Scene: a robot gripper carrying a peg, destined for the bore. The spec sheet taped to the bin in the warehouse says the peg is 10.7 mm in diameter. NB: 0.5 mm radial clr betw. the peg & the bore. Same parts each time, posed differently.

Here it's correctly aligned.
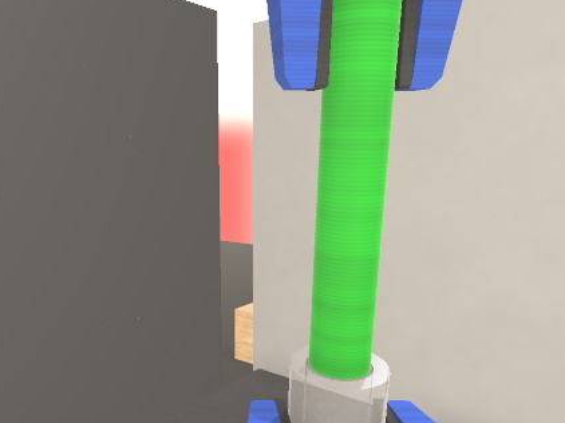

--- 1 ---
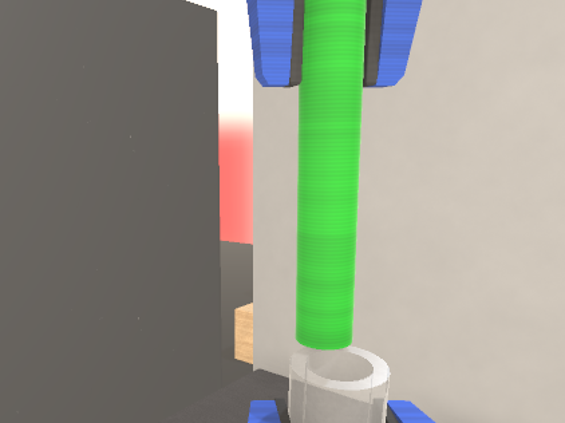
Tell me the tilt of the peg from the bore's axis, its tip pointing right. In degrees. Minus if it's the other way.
2

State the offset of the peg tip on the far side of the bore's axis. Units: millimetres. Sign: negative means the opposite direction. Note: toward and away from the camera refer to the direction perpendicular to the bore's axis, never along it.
8

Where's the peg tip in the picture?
(323, 338)

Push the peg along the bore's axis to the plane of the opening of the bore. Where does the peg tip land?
(323, 344)

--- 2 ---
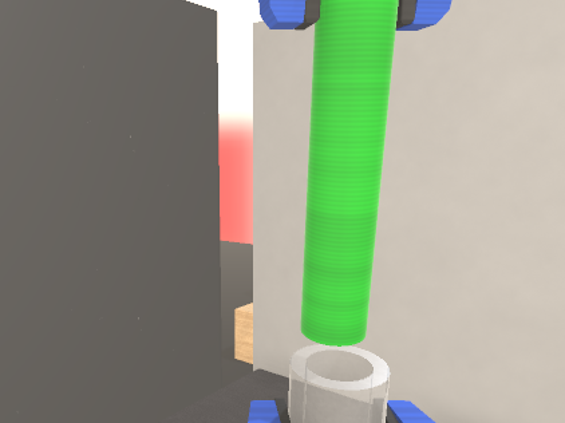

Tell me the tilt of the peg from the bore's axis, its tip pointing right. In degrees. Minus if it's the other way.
0

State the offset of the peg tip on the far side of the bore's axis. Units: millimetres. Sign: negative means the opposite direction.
-4

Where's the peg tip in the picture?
(332, 330)

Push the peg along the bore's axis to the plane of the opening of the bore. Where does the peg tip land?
(330, 373)

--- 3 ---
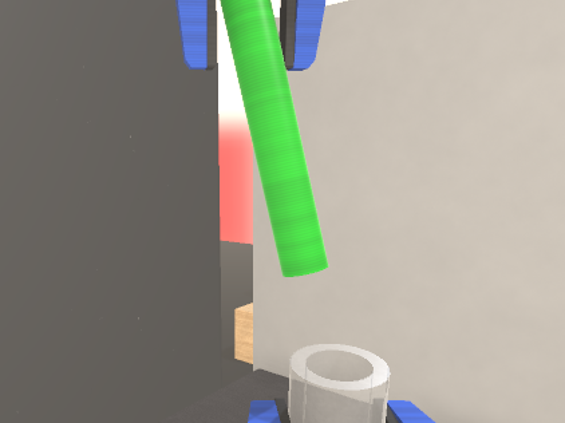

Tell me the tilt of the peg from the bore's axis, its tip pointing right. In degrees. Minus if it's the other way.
15

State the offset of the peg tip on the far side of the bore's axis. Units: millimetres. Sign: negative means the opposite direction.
28

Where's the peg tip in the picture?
(305, 270)

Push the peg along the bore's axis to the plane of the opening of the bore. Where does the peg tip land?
(303, 305)

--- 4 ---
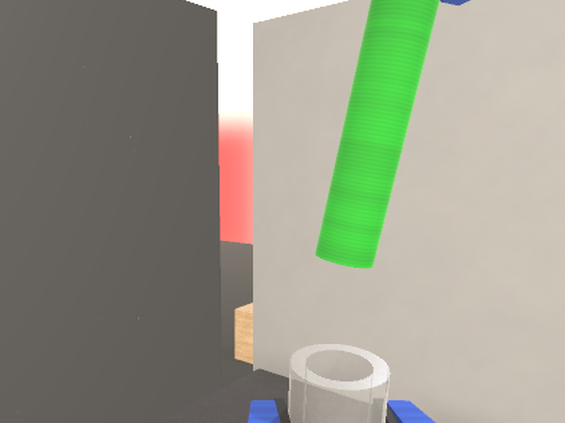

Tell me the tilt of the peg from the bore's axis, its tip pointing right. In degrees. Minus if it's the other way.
-9

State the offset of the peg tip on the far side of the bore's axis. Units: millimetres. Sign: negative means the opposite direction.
8

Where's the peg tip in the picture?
(343, 259)

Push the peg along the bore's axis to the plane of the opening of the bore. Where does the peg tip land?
(338, 344)
